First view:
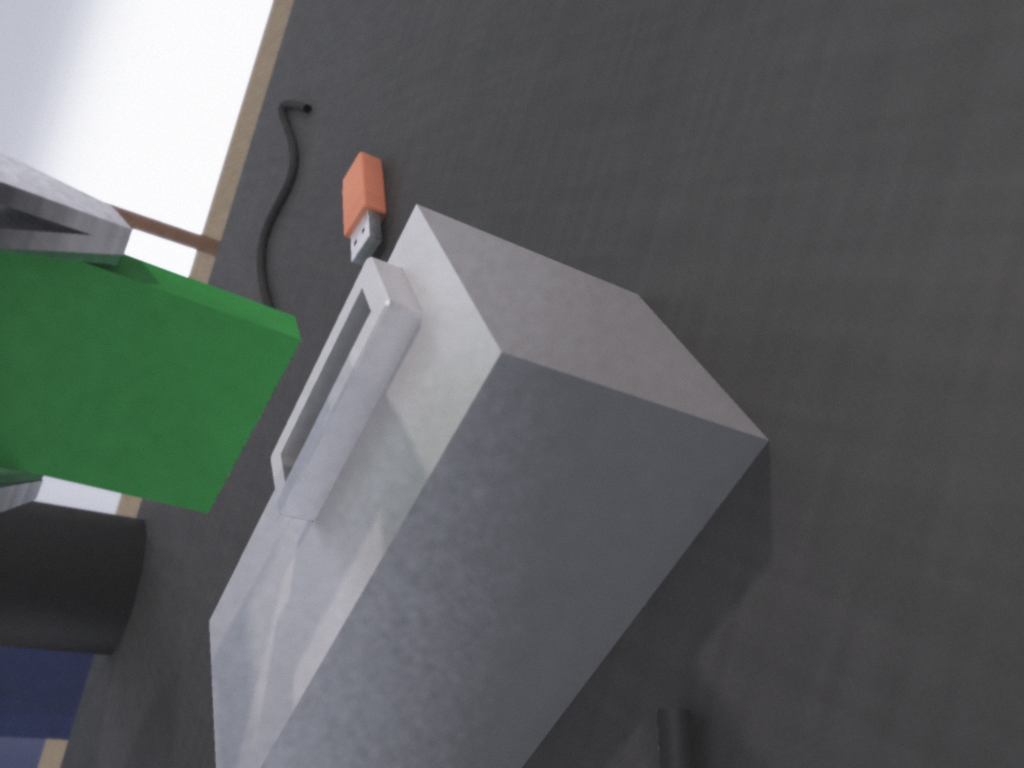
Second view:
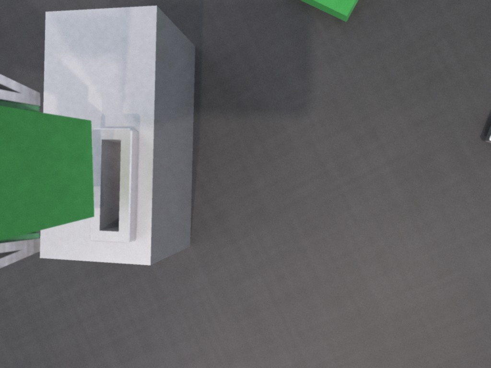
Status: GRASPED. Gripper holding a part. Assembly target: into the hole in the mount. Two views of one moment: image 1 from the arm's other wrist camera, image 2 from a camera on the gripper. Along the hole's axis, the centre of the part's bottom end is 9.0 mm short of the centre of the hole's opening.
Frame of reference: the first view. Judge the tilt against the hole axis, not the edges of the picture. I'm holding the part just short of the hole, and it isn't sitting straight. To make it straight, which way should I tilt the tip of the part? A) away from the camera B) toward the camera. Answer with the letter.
B
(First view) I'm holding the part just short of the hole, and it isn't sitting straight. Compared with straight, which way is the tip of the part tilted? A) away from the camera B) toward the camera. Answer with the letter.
A
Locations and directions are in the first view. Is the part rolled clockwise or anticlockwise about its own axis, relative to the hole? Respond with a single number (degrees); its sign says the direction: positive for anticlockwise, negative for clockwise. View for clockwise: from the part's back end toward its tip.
1
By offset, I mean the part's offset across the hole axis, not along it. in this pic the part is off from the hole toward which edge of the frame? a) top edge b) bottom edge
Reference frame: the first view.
b
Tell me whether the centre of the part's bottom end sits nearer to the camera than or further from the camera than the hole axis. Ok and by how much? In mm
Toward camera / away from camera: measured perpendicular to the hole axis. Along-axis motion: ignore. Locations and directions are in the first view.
1 mm nearer
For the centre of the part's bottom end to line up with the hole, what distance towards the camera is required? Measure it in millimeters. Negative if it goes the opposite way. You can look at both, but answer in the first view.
-1
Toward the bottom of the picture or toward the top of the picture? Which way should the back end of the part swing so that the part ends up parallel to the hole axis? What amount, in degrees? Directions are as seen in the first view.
3° down
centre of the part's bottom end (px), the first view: [251, 417]
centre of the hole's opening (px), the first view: [322, 387]
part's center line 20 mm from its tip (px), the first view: [101, 372]
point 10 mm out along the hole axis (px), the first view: [255, 369]
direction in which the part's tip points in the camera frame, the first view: [0.80, 0.30, 0.52]
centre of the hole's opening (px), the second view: [110, 185]
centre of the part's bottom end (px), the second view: [83, 168]
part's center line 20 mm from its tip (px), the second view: [41, 170]
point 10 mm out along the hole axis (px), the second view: [94, 185]
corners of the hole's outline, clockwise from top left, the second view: [101, 139], [121, 139], [118, 231], [99, 230]
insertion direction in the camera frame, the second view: [0.19, 0.00, 0.98]
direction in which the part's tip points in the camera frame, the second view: [0.19, -0.06, 0.98]
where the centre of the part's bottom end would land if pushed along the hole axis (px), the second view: [98, 169]
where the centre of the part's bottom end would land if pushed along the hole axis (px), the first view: [312, 431]
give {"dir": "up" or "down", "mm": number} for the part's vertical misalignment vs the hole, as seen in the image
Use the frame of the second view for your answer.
{"dir": "up", "mm": 5}
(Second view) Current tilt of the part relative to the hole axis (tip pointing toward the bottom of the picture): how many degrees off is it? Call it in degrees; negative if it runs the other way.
-3
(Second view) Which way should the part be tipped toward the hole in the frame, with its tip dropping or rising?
dropping
